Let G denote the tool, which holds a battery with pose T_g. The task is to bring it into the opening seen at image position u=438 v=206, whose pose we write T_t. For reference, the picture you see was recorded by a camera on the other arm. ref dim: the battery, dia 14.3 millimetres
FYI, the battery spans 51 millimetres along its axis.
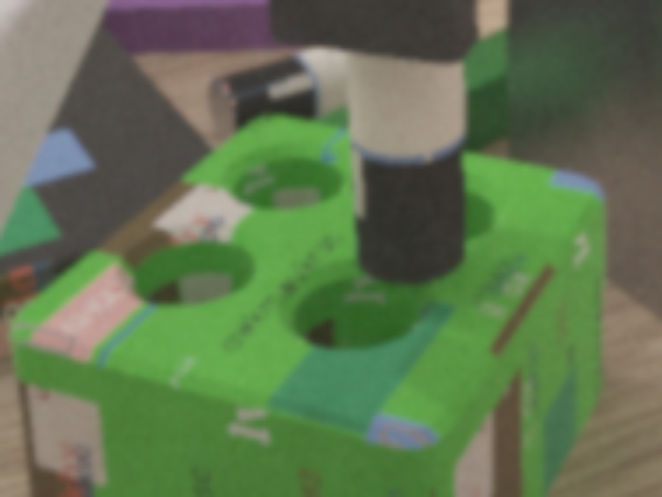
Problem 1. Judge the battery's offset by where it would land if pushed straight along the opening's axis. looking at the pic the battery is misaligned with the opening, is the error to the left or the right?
to the left

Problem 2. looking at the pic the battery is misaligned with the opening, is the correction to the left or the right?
to the right

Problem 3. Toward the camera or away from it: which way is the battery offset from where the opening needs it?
Toward
